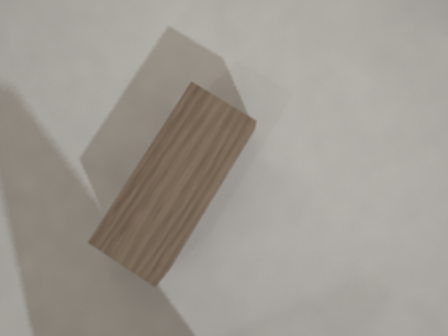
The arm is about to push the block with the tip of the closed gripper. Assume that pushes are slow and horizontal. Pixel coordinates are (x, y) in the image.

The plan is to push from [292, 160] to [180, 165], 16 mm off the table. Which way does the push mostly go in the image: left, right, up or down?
left

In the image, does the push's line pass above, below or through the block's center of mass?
Above it

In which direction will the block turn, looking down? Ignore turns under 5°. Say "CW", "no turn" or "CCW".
CCW
